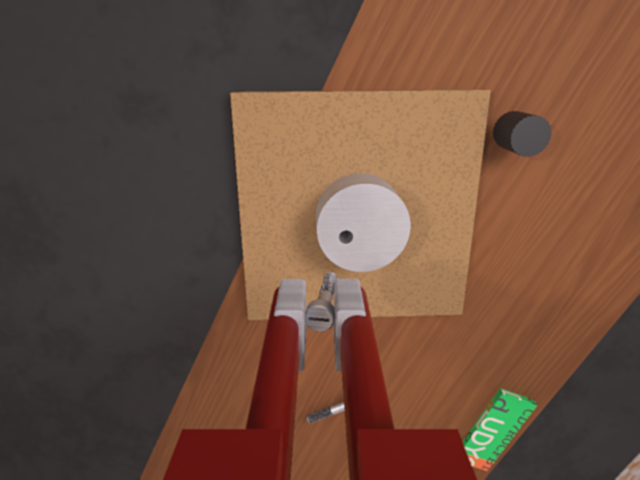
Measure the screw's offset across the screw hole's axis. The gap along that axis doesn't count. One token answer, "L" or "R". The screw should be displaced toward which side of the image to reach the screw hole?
R
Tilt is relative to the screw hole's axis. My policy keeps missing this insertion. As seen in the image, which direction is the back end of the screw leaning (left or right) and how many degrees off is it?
Left, 10 degrees
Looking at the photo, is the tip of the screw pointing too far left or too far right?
It's pointing too far right.
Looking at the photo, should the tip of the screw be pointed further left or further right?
It should be pointed further left.
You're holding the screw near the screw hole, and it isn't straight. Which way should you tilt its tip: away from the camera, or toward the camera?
toward
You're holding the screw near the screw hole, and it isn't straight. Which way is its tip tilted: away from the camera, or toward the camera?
away
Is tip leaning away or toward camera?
away
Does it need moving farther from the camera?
No.
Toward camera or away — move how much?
4.3 mm toward the camera.
